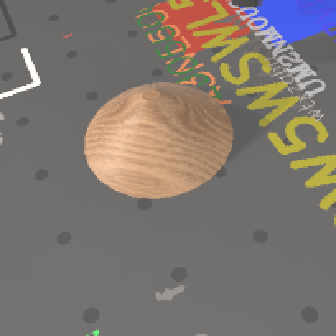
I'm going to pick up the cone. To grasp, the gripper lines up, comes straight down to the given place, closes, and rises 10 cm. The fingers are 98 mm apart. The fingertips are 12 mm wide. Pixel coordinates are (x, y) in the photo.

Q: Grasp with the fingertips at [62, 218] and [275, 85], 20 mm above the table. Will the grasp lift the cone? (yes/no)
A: no
